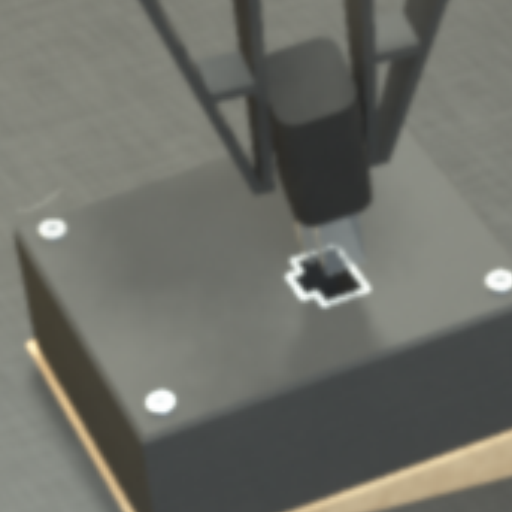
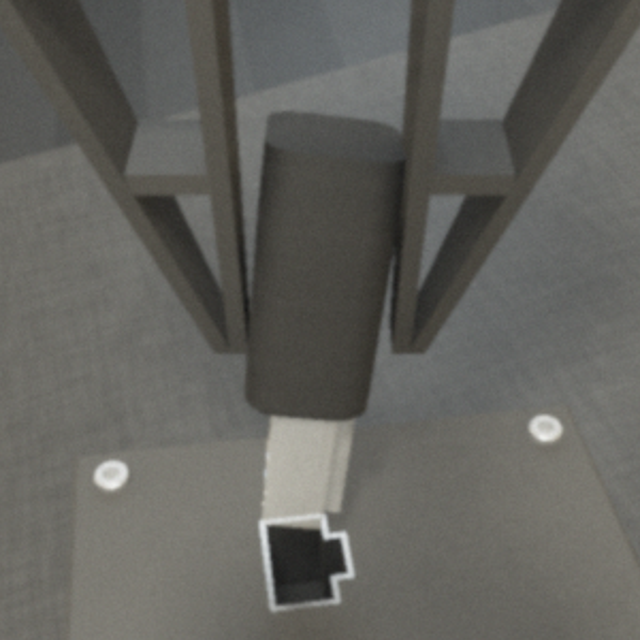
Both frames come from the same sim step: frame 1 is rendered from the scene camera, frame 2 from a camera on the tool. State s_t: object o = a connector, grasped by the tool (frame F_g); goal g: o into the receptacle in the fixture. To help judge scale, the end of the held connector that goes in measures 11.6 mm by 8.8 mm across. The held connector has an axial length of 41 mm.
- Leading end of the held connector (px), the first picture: [335, 241]
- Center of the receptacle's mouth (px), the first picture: [330, 275]
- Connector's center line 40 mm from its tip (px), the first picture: [308, 85]
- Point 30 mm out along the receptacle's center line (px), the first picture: [316, 124]
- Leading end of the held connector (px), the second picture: [292, 496]
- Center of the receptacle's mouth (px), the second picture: [298, 560]
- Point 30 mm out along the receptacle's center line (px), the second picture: [292, 387]
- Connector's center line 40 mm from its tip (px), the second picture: [334, 146]
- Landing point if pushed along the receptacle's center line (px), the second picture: [293, 540]
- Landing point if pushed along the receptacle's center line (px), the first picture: [339, 285]
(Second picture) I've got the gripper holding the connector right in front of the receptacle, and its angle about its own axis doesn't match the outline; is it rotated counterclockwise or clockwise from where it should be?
It's rotated 8° clockwise from where it should be.
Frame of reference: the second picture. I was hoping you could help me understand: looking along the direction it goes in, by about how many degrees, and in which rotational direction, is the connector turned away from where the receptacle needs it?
8° clockwise
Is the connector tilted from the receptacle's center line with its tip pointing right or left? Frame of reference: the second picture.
Left
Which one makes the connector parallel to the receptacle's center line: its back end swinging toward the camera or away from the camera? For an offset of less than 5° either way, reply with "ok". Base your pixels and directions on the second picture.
Toward
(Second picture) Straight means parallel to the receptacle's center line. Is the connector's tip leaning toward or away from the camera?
It's leaning toward the camera.
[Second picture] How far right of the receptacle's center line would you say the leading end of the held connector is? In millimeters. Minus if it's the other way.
-1
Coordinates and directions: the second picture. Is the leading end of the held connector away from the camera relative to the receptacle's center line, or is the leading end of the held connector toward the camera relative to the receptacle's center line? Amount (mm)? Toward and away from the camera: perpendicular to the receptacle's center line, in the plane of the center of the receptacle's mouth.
Away, 3 mm
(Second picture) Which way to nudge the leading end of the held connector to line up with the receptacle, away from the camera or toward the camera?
Toward
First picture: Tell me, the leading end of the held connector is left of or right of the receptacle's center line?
Right
